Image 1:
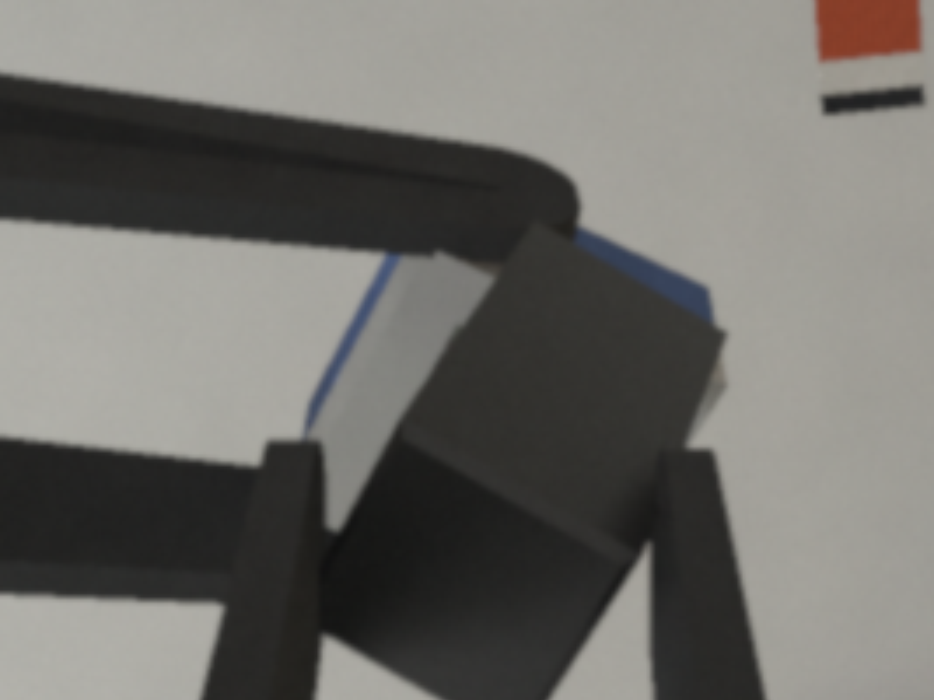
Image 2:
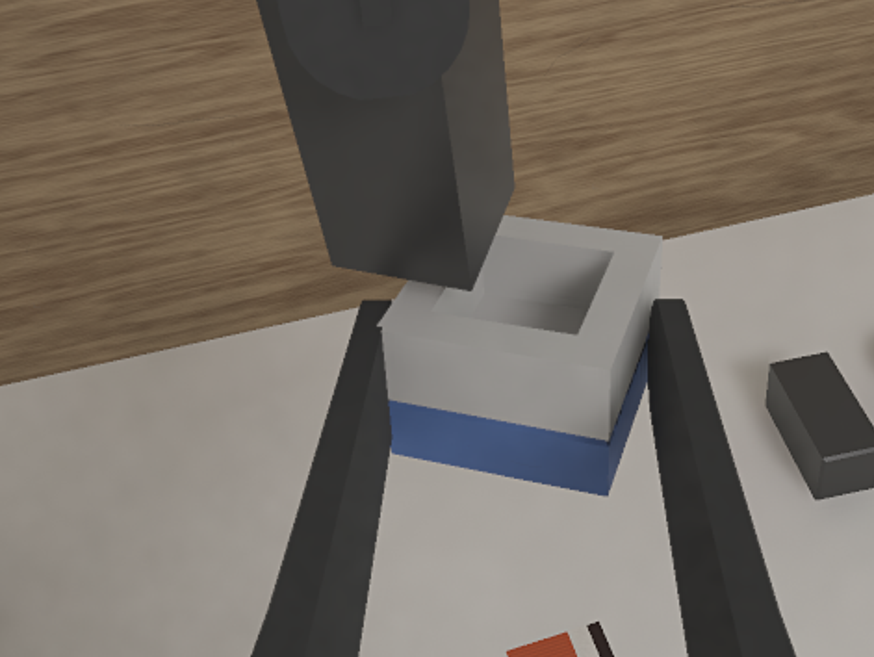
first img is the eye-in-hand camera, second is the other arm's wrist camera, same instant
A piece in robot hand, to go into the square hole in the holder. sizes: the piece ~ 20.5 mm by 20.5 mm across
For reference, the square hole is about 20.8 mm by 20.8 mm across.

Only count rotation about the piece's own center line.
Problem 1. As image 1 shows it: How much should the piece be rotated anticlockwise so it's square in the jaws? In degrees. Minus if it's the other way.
+26
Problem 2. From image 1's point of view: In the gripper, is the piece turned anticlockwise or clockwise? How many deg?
26° clockwise
